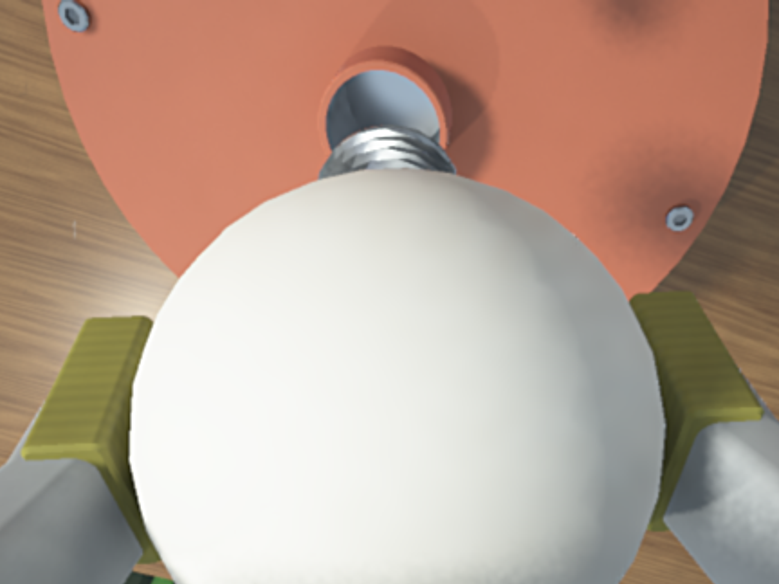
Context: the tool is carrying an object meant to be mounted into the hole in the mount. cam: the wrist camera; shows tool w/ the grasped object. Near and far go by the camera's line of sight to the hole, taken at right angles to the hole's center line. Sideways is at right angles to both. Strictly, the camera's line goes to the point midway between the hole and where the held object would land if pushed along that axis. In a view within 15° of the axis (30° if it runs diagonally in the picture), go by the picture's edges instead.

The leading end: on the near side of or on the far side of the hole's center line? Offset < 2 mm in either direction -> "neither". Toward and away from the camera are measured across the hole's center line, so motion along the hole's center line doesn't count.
near side
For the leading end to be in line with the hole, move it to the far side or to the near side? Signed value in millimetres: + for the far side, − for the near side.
+9.8
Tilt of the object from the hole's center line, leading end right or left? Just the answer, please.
left
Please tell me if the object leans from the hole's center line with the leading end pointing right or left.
left
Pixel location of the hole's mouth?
(382, 133)
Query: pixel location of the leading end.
(389, 195)
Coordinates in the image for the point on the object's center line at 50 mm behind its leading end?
(399, 380)
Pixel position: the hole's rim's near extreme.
(402, 76)
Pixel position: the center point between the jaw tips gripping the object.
(398, 367)
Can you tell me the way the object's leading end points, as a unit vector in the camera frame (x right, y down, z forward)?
[-0.07, -0.71, 0.70]
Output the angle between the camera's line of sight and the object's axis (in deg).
26°
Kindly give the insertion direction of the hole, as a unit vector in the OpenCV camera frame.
[0.10, -0.70, 0.70]
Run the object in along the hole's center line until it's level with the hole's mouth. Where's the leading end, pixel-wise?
(419, 103)
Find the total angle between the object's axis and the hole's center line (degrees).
10°
